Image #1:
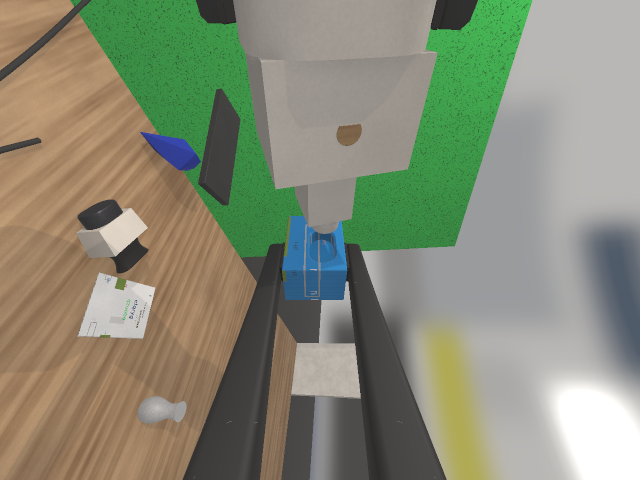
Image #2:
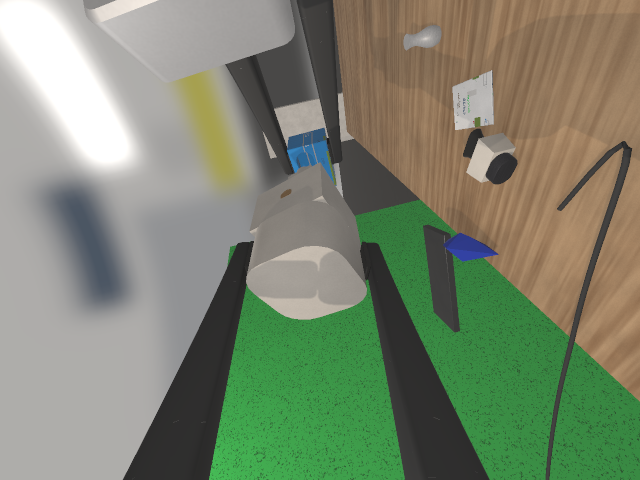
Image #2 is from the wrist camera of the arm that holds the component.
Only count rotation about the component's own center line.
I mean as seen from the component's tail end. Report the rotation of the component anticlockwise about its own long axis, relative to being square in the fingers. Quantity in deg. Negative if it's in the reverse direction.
+32
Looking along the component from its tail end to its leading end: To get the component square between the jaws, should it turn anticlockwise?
No
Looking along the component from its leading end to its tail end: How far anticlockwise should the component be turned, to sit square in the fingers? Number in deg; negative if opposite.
+32
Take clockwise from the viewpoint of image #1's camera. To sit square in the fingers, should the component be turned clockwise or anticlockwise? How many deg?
32° clockwise
